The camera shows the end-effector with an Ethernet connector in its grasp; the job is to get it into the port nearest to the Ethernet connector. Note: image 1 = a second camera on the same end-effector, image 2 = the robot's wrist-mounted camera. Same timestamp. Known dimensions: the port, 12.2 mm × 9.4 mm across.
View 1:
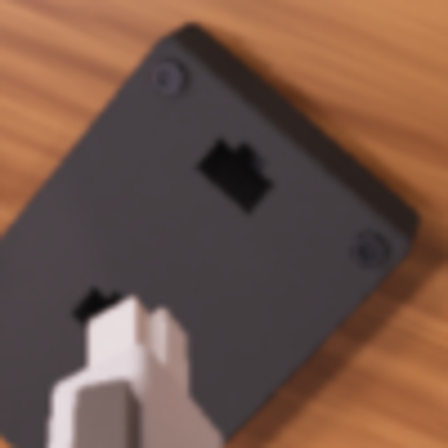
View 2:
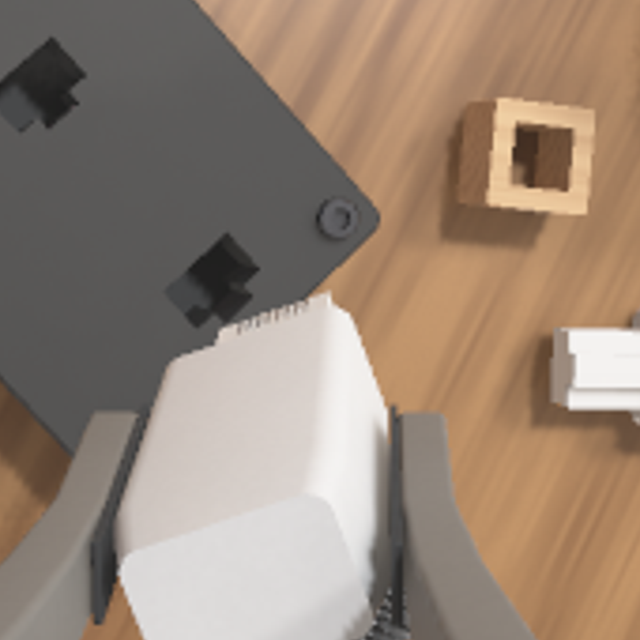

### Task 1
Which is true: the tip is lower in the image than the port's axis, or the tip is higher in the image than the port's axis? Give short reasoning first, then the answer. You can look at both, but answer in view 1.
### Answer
Tip at [138, 340], port at [234, 176]
Gap along the axis ≈ 63.8 mm
Pushed straight in, it lands at [249, 201]
Its miss has a component of 23.5 px toward the bottom of the picture
Scale that way ≈ 5.73 px/mm
Offset = 23.5 / 5.73 = 4.1 mm
Answer: Lower
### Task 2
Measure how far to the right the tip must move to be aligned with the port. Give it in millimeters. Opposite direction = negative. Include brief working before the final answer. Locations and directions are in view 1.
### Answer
Tip at [138, 340], port at [234, 176]
Gap along the axis ≈ 63.8 mm
Pushed straight in, it lands at [249, 201]
Its miss has a component of 15.1 px to the right
Scale that way ≈ 5.85 px/mm
Offset = 15.1 / 5.85 = 2.6 mm
Answer: -2.6
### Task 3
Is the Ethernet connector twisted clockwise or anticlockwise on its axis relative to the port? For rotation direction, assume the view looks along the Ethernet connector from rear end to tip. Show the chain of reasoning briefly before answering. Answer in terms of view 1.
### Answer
Across its tip, its midline runs from [109, 356] to [167, 324]
Matched to the port, that would run from [117, 363] to [159, 317]
So it's rolled about 21° clockwise
Answer: Clockwise
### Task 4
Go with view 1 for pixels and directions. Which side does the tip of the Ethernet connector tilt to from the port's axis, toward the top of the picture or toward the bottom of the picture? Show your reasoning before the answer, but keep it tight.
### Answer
Tip at [138, 340]
10 mm back along its center line: [138, 389]
If it were straight, that would be at [113, 371]
The difference has a component of 17.6 px toward the bottom of the picture
At about 7.73 px/mm, that's 17.6 / 7.73 = 2.3 mm
Its rear end leans asin(2.3 / 10) = 13° that way, so its tip points toward the top of the picture
Answer: Up
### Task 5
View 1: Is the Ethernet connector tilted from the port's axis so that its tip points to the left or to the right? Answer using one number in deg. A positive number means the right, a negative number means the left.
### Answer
-17
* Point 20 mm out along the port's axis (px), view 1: [204, 210]
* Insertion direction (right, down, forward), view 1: [0.29, -0.23, 0.93]
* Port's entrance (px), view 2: [212, 280]
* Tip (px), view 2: [285, 339]
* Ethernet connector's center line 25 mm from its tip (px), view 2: [270, 439]
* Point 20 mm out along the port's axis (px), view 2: [241, 290]
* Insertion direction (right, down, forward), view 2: [-0.28, 0.08, 0.96]
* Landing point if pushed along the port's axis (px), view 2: [180, 294]
